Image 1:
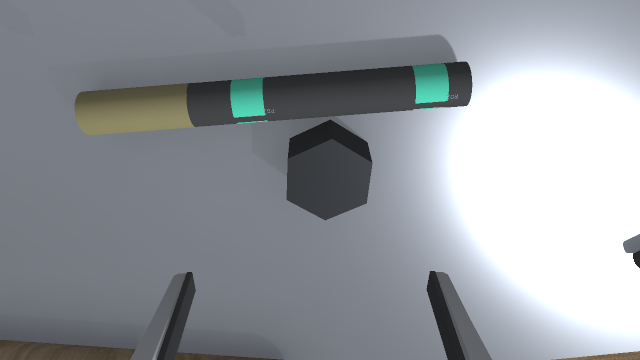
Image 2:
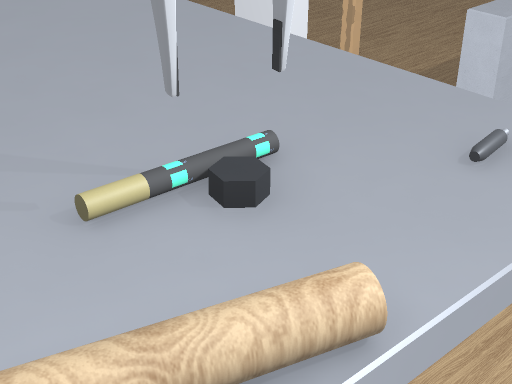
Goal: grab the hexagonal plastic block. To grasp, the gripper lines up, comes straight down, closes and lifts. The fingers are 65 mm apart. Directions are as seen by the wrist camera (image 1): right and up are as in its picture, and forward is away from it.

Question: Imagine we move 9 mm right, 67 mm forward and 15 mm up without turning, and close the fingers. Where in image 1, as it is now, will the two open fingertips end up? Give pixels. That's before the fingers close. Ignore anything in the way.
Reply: (260, 211) and (411, 210)

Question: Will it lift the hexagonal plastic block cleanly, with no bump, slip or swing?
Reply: No.

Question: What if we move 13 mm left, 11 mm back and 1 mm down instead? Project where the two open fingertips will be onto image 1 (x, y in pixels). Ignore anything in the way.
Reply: (130, 295) and (386, 294)

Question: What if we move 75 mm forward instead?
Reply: (241, 242) and (387, 242)

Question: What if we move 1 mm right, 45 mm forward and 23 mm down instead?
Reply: (231, 315) and (402, 314)
